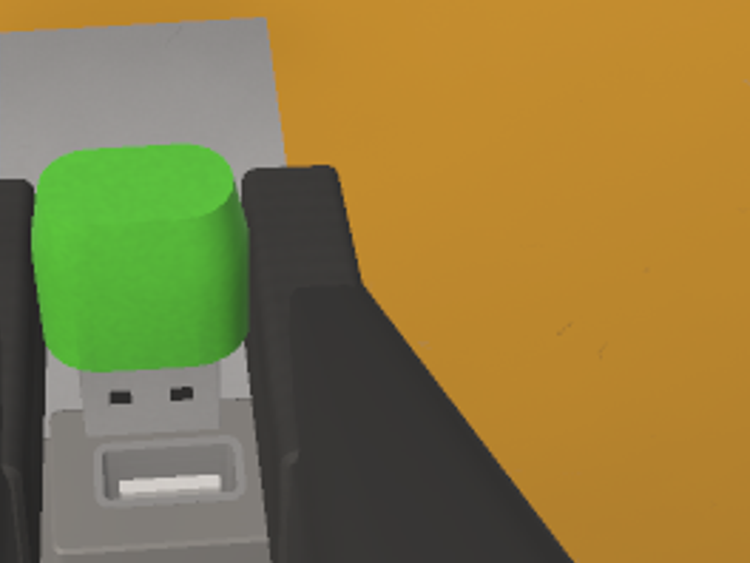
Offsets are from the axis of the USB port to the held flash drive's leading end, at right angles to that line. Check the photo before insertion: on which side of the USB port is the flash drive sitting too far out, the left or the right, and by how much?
The left, 1 mm

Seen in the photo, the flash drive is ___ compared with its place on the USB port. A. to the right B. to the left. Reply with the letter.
B

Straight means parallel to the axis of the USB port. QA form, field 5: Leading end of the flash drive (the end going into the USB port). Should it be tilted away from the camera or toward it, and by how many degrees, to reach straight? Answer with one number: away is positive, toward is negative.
7°

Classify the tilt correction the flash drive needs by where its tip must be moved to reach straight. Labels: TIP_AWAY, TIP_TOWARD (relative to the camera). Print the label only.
TIP_AWAY
